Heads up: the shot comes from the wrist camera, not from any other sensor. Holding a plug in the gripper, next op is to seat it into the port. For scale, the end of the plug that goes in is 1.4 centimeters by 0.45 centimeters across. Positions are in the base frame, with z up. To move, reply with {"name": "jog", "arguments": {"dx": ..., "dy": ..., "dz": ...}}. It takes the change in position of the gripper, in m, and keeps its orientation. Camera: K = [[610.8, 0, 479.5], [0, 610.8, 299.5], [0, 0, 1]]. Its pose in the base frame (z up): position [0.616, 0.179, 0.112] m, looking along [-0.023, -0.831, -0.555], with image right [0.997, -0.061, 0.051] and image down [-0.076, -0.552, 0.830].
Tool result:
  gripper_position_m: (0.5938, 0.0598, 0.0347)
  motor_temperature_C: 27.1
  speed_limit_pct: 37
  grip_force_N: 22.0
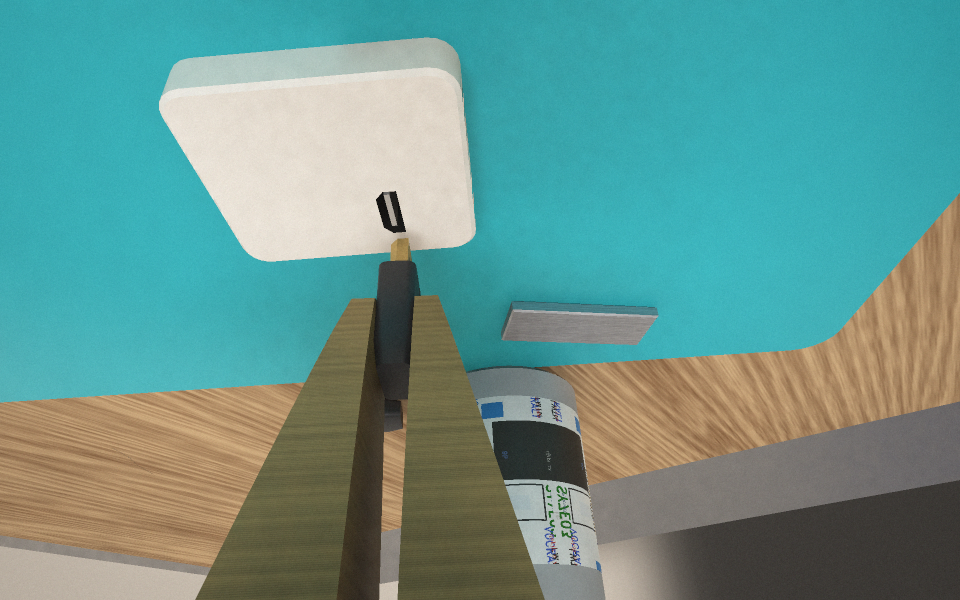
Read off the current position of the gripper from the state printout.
(0.5938, 0.0598, 0.0347)
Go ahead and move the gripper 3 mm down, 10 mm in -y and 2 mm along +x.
{"name": "jog", "arguments": {"dx": 0.0020, "dy": -0.0100, "dz": -0.0030}}
